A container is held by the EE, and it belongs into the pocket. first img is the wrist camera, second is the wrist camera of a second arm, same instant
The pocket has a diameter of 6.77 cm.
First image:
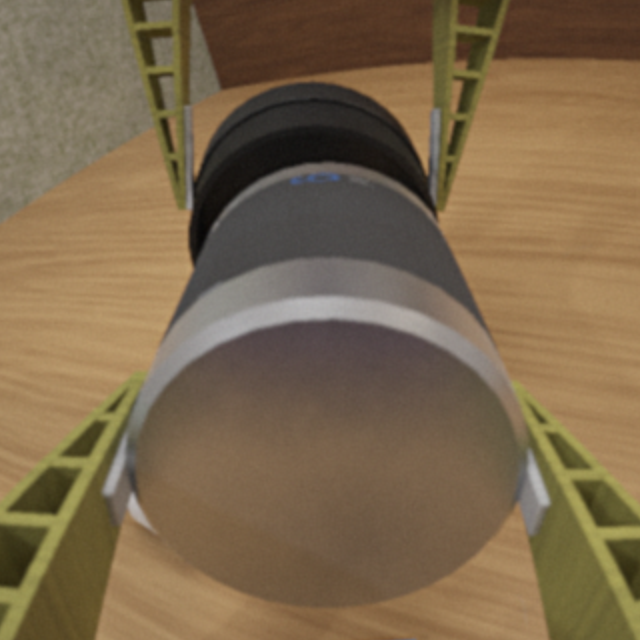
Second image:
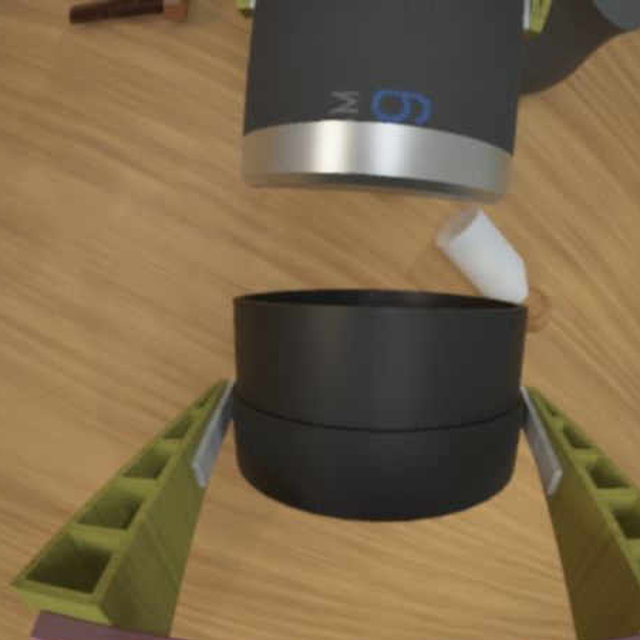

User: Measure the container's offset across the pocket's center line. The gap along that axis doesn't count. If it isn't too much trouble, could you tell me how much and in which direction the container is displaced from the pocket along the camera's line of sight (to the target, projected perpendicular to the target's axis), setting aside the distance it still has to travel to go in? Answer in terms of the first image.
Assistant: 3.1 mm toward the camera

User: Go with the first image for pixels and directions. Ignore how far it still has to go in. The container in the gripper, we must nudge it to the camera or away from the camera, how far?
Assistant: Away from the camera, 3.1 mm.

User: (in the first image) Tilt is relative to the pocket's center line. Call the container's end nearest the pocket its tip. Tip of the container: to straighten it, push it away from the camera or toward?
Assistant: Toward

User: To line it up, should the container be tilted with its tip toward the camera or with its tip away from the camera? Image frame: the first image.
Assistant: Tilt it 8° with its tip toward the camera.

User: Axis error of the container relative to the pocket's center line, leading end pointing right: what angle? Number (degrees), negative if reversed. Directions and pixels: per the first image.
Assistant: 2

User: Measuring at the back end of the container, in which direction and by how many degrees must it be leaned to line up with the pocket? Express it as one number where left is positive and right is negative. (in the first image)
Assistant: -2°

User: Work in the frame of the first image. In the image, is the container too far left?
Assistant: No

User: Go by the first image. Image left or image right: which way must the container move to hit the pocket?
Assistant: Image left
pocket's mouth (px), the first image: (314,244)
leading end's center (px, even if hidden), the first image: (326,283)
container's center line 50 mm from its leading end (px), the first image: (327,397)
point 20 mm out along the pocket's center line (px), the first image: (316,281)
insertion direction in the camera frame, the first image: [-0.04, -0.73, 0.68]
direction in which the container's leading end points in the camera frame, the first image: [0.01, -0.62, 0.78]
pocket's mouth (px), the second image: (380,295)
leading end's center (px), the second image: (374,190)
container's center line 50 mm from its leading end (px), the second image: (390,3)
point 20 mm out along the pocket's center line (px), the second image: (382,216)
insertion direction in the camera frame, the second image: [-0.02, 0.94, 0.34]
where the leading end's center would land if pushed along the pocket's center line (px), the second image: (371,296)
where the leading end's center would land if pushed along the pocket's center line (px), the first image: (322,234)

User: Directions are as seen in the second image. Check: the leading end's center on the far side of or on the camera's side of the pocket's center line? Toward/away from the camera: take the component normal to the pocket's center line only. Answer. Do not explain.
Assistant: camera's side

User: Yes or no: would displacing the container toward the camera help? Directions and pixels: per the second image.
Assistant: No

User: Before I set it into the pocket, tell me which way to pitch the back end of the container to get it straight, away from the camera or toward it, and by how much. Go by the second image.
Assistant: Away from the camera by 8°

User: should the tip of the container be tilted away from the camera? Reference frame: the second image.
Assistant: no

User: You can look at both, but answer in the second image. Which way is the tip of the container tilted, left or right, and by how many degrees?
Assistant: Left, 3 degrees

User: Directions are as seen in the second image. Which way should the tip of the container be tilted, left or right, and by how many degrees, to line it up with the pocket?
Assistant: Right, 3 degrees
